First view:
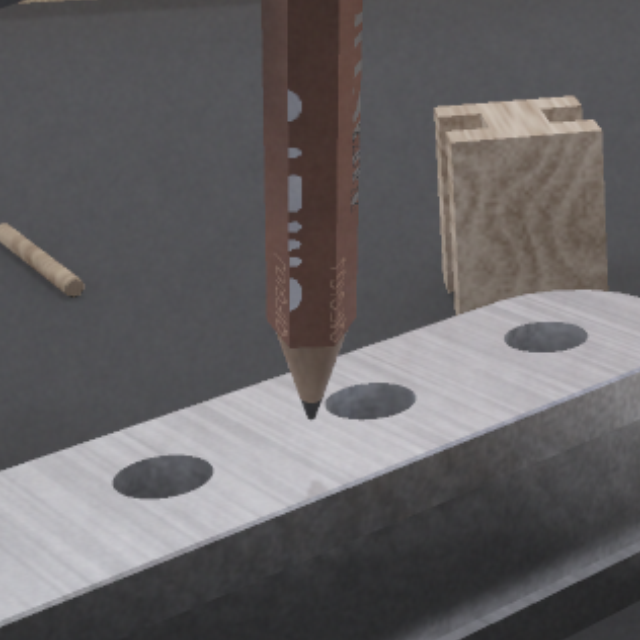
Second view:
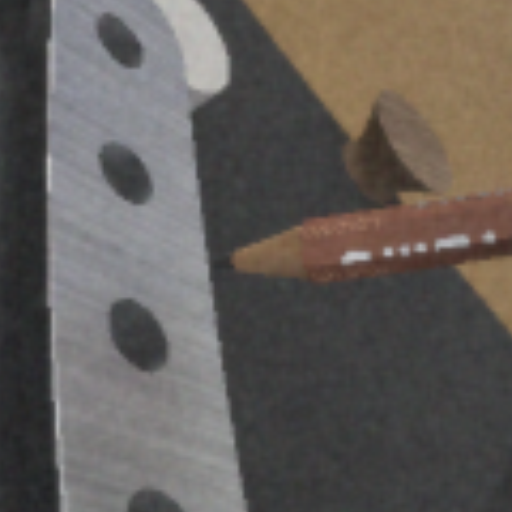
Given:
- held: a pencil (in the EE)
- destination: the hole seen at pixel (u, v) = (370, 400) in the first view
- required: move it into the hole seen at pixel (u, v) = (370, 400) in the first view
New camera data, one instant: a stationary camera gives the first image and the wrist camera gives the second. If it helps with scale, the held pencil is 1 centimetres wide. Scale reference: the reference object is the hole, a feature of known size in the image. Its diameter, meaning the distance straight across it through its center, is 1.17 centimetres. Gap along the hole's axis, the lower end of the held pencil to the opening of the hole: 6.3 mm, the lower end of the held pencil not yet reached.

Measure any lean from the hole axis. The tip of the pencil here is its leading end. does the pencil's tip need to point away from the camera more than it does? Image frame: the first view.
no
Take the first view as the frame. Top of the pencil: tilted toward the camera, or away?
Toward
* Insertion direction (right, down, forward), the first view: [0.05, 0.99, 0.15]
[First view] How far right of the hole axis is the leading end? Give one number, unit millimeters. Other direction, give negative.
-7
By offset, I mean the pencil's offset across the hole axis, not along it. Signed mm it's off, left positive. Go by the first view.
7 mm
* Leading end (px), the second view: (212, 264)
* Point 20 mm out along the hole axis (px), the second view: (213, 110)
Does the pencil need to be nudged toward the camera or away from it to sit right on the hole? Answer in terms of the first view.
Away from it
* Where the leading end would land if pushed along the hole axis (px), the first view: (314, 467)
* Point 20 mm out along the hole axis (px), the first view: (361, 250)
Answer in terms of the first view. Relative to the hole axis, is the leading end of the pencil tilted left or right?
Left
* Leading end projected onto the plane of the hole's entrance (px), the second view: (184, 282)
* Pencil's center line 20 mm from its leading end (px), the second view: (335, 248)
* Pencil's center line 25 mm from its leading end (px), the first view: (311, 259)
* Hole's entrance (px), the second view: (126, 173)
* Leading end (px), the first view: (311, 416)
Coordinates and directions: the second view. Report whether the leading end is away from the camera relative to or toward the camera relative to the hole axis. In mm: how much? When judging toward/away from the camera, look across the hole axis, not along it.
4 mm toward
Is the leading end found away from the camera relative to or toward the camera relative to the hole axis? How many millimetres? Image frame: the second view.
4 mm toward
